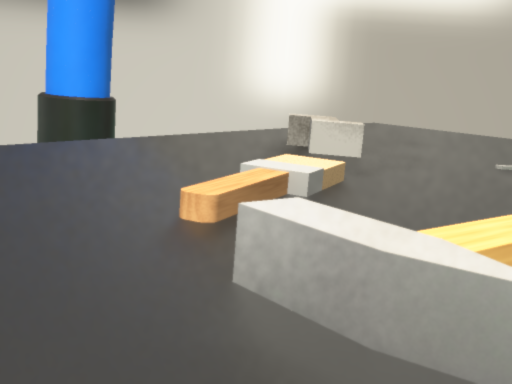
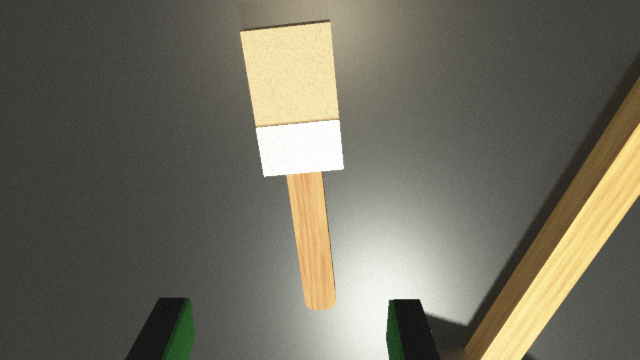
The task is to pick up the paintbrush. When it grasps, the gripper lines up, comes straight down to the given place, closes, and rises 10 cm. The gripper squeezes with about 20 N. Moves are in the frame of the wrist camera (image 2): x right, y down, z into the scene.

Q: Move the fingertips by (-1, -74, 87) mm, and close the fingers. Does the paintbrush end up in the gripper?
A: Yes.

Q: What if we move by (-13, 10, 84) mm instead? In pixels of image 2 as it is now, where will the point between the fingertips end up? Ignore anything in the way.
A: (274, 288)

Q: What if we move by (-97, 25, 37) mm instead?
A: (45, 355)

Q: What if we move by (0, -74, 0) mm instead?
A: (289, 78)
